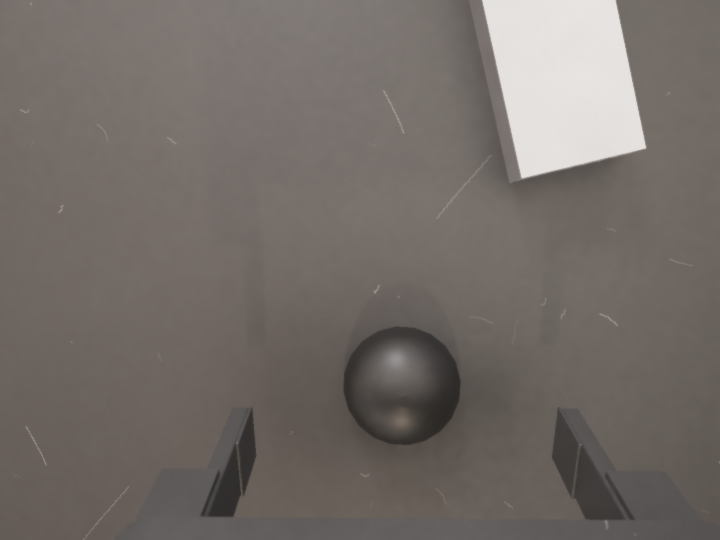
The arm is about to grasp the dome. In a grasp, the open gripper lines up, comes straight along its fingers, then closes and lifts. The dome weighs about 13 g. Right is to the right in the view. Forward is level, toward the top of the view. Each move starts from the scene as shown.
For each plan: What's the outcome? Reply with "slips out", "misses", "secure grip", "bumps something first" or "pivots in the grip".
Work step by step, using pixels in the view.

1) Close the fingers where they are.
Open fingertips: (254, 431) and (554, 432)
Their height above the table: 25 mm
Way in: clear.
Between the pads: nothing. They close 5 mm short of it.
Answer: misses

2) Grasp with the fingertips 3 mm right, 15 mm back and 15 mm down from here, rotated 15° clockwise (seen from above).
Open fingertips: (276, 421) and (543, 493)
Their height above the table: 10 mm
Way in: clear.
The fingers overlap it by 4 mm from their tips.
They meet a corner or a slope.
That's too steep for friction to hold.
Answer: slips out
